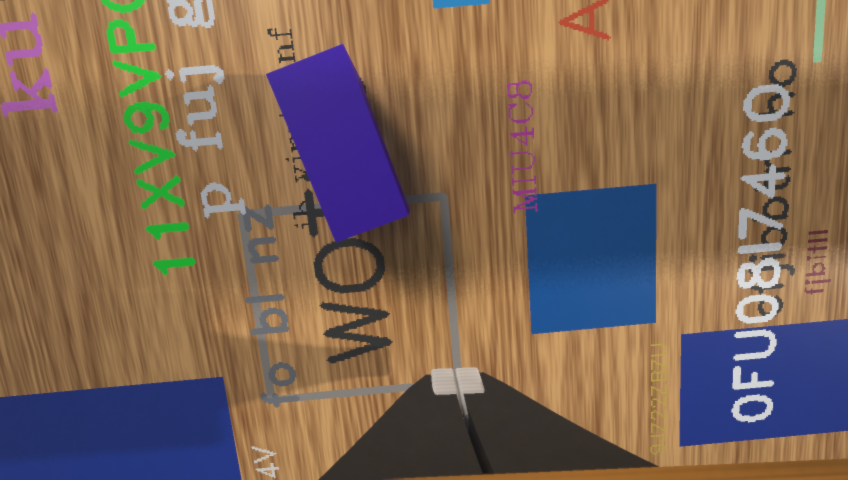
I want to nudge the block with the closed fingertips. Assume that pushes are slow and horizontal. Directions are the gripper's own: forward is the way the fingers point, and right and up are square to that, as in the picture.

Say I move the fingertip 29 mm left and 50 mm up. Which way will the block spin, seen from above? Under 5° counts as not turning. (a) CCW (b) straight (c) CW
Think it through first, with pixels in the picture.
The push goes from [454, 384] to [349, 222].
In the picture, it goes mostly up.
The center of mass is at [348, 152]. Projected to the push's height, it's at [344, 150].
The push's line passes left of the center of mass.
Pushing up, left of the center of mass, turns it clockwise.
Answer: c
